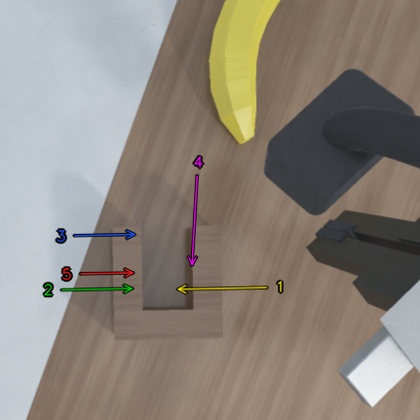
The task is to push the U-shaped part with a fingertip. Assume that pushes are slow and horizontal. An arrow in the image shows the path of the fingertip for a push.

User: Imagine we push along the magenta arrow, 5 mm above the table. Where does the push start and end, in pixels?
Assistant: From (197, 175) to (192, 264)

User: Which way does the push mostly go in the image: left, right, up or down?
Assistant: down

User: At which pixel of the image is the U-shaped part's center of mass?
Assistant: (166, 289)

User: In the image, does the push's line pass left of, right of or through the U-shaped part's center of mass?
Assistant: Right of it

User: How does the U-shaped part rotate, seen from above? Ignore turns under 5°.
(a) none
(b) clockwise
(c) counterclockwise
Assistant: b
